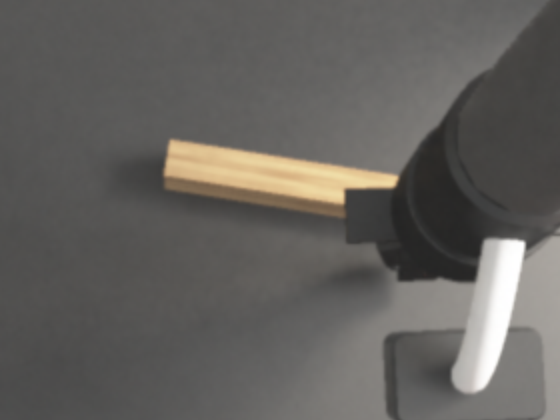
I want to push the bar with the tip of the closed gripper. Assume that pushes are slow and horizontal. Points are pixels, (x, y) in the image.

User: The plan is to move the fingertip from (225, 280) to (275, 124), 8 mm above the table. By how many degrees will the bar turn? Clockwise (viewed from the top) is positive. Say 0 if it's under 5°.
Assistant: 45
